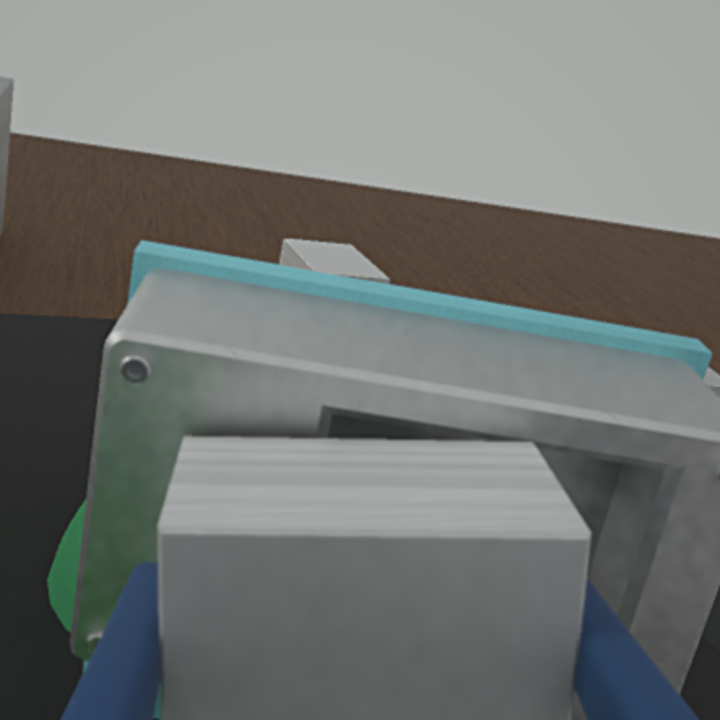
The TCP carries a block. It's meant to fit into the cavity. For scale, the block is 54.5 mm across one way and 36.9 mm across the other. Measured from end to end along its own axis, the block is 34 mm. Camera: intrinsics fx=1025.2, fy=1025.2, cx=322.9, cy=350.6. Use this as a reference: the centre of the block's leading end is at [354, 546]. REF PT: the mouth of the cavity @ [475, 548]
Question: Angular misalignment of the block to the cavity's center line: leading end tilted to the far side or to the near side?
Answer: far side
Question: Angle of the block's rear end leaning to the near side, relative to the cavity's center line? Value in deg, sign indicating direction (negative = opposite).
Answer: 4.2
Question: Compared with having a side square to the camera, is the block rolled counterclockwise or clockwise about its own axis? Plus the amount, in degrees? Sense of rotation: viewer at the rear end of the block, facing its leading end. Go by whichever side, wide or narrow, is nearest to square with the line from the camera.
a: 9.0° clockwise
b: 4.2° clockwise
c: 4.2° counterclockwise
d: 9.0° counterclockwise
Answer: a
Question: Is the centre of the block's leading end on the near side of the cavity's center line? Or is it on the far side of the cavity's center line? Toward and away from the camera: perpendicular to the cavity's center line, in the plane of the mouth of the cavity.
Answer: near side
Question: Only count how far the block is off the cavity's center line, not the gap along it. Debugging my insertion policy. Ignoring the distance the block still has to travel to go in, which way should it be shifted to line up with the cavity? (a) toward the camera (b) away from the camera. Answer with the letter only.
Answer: b
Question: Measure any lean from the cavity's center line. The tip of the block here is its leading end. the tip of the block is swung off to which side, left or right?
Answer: left
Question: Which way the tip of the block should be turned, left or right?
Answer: It should be turned to the right.
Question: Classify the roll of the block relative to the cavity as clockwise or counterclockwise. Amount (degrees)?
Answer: counterclockwise, 8.6°
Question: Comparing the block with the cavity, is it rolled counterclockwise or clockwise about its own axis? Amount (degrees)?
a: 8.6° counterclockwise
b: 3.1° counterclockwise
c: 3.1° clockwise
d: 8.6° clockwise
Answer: a
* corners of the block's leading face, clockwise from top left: [188, 438], [528, 444], [510, 646], [189, 643]
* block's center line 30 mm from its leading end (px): [368, 647]
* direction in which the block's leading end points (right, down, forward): [-0.03, -0.27, 0.96]
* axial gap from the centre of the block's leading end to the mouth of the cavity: 3.9 mm
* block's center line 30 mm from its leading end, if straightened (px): [360, 663]
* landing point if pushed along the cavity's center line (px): [354, 533]
